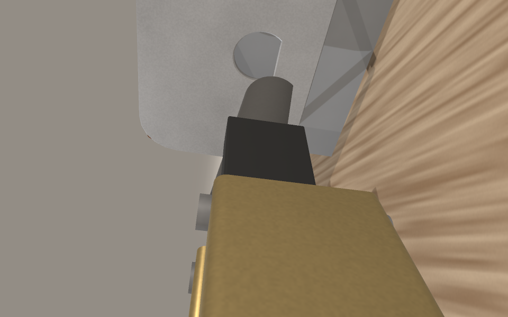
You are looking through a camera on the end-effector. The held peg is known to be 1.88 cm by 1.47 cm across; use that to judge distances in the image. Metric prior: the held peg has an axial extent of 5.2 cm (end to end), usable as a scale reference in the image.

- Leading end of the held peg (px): (272, 102)
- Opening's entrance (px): (260, 58)
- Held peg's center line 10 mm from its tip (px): (268, 117)
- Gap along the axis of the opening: 35.1 mm
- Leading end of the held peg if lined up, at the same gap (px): (258, 107)
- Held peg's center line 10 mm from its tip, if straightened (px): (272, 120)
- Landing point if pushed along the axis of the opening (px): (271, 53)
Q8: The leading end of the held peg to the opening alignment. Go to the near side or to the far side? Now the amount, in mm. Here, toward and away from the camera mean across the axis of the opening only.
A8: Far side, 2.0 mm
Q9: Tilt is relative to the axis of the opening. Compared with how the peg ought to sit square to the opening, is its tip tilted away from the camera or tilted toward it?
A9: Away from the camera
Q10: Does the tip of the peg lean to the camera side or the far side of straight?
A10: It leans to the far side, by 5°.
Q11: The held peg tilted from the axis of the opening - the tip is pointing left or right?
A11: Right
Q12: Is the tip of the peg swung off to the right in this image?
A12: Yes.
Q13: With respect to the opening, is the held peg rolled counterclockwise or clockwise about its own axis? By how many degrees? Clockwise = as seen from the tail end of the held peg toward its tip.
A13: 0°
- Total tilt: 8°
